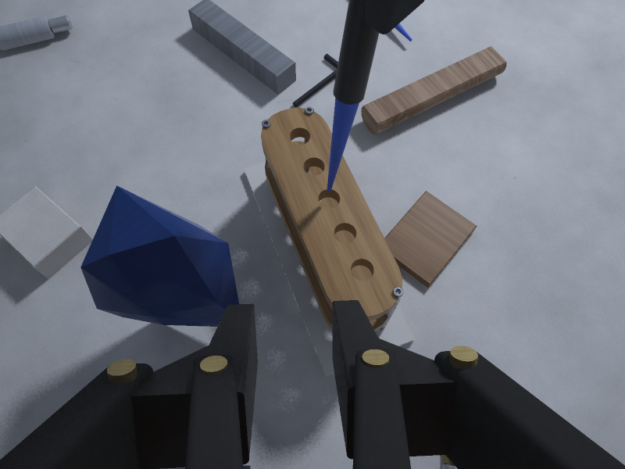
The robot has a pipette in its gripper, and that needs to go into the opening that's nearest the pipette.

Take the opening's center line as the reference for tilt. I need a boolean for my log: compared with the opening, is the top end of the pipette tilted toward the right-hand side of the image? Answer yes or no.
yes
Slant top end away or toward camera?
toward
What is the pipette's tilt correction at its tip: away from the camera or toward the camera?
The tip needs 13° away from the camera.
